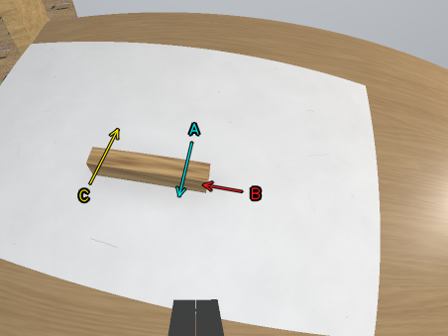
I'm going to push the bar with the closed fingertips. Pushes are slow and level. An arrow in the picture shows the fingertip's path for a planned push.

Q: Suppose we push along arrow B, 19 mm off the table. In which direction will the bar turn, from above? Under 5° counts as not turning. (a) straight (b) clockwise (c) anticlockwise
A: a
